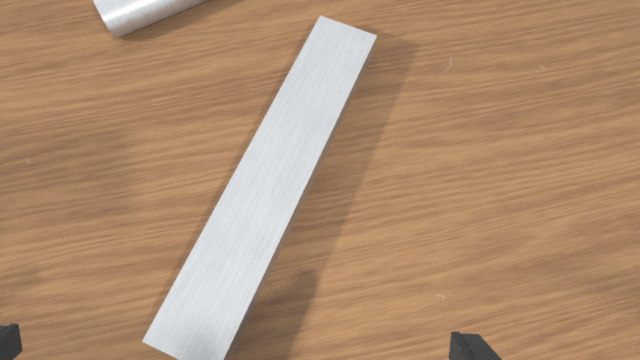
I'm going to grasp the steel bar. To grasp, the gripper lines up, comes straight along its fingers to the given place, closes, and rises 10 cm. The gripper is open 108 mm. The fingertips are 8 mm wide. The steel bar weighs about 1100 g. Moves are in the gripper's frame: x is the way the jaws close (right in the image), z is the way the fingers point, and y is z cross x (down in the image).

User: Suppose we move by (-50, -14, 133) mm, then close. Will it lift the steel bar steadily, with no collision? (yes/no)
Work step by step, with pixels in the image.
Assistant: Open fingertips: (89, 168) and (288, 172)
Their height above the table: 12 mm
Way in: a finger hits the steel bar at (288, 183).
Answer: no
